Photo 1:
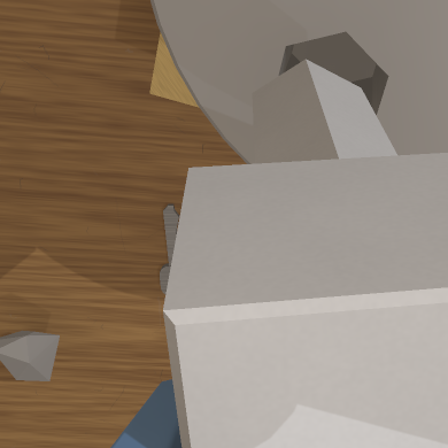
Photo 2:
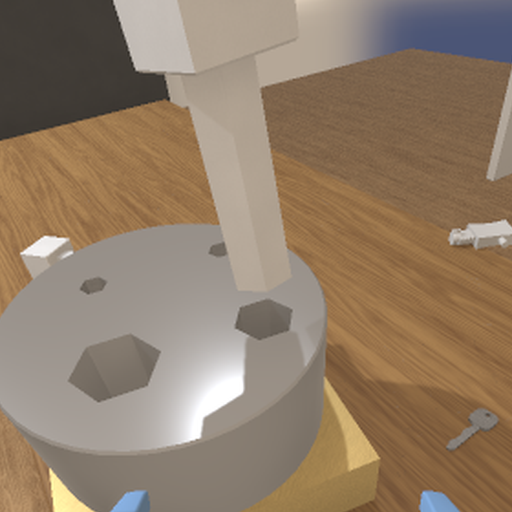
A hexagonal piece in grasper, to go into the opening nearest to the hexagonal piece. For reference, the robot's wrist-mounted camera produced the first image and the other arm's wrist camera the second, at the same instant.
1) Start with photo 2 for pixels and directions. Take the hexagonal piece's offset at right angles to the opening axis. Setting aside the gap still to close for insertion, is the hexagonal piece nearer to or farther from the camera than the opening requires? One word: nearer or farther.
nearer
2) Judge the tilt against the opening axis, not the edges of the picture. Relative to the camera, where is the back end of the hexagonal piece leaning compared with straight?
Away from the camera
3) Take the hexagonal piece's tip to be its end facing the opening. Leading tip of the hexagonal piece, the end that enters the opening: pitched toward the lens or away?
Toward the lens
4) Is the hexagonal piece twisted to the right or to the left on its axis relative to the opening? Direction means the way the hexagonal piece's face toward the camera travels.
Right
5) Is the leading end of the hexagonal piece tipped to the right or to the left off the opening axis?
Right
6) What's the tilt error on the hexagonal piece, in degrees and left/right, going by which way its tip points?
6.4° right
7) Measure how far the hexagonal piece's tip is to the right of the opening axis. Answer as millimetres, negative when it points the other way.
1
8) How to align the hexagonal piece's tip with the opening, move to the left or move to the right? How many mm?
Left, 1 mm
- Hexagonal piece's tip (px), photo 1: (308, 120)
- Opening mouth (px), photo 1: (329, 90)
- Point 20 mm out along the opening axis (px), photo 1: (325, 112)
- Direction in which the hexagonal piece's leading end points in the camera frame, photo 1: [-0.15, -0.41, 0.90]
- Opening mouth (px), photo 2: (263, 318)
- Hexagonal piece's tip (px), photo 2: (262, 275)
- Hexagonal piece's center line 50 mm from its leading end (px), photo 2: (239, 168)
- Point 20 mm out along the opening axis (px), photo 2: (261, 288)
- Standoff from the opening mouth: 30 mm
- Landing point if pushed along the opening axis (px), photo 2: (266, 322)
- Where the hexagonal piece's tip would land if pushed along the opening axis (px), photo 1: (316, 86)
